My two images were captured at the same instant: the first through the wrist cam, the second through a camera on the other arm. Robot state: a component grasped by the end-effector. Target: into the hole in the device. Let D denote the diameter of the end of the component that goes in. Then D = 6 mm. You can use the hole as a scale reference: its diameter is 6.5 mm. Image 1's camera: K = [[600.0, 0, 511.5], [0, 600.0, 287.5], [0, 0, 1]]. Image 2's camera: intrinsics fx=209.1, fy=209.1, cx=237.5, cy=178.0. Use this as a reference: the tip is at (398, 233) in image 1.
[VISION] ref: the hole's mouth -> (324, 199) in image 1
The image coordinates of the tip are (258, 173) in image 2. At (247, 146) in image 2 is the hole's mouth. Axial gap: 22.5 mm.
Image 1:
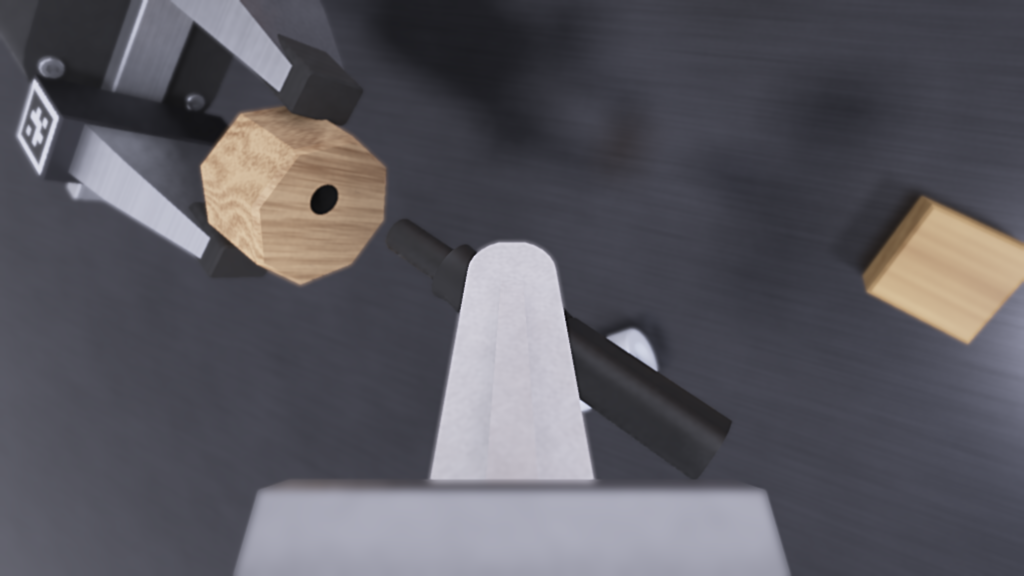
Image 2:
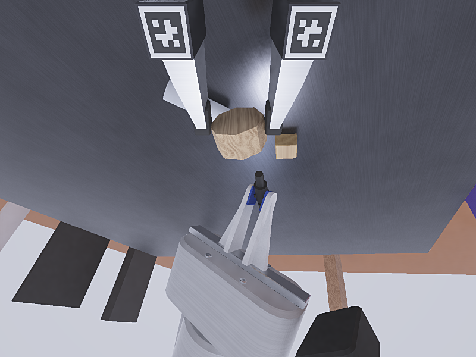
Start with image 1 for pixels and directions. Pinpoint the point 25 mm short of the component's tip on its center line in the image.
(514, 313)
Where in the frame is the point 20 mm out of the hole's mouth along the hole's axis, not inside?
(392, 248)
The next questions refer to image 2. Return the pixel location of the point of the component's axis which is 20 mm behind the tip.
(261, 190)
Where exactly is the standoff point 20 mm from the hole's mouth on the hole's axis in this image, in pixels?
(252, 169)
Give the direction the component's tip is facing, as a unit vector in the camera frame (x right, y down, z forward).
[-0.17, -0.62, -0.77]
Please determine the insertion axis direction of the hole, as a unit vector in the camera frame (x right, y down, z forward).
[-0.21, -0.70, -0.68]
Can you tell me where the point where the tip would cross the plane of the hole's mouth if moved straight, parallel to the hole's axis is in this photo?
(253, 148)
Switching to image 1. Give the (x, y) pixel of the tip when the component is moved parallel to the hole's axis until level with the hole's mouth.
(318, 178)
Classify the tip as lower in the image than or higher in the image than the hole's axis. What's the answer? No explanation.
Higher
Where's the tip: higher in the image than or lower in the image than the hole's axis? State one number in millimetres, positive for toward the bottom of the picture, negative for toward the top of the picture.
-2.6
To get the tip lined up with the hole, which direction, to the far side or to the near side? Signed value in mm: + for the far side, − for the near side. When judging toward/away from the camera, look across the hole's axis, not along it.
4.3
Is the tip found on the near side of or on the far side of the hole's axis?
Near side
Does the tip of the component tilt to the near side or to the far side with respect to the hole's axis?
Near side
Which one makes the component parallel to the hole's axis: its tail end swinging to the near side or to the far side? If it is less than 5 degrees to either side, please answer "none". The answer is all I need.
Near side
